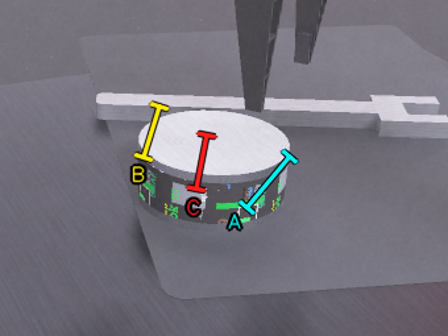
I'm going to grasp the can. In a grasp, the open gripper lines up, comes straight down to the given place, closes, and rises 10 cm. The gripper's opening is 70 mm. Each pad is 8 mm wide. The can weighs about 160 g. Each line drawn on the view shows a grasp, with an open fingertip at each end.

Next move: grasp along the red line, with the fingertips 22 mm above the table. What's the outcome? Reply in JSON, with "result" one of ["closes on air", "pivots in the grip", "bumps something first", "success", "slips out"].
{"result": "bumps something first"}
